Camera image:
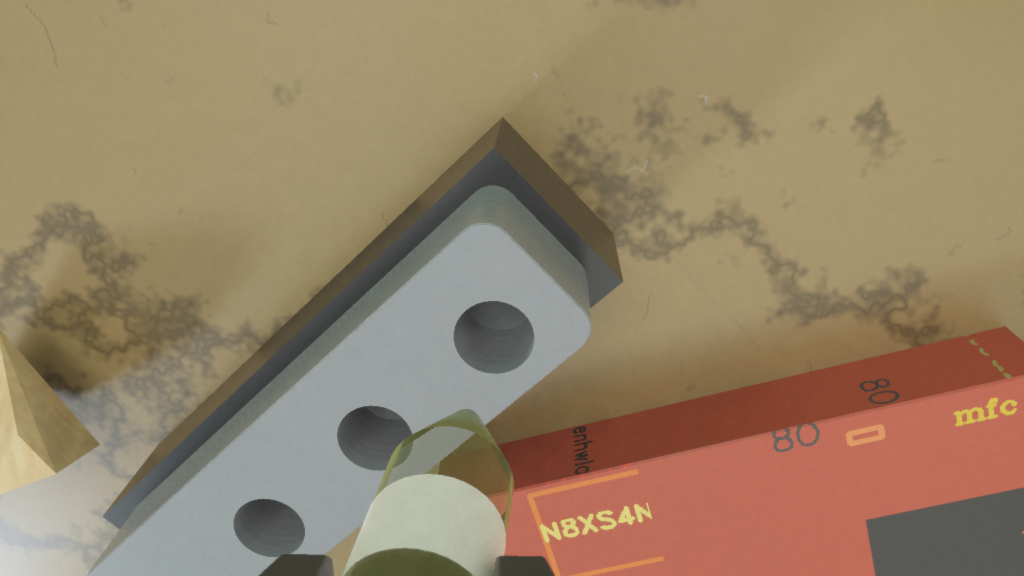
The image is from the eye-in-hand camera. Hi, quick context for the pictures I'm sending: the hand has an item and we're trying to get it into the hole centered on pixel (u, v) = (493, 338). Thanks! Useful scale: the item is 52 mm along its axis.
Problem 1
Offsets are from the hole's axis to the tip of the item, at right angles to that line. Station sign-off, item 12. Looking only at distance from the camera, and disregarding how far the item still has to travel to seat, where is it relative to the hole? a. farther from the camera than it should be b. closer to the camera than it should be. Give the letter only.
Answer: b
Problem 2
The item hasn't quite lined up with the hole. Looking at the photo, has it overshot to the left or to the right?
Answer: It has overshot to the left.
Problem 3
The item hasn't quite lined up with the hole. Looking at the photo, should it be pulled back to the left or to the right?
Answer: It should be pulled back to the right.
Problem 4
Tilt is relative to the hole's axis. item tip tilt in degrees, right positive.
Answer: 3
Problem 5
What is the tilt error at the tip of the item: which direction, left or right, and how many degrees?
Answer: Right, 3°
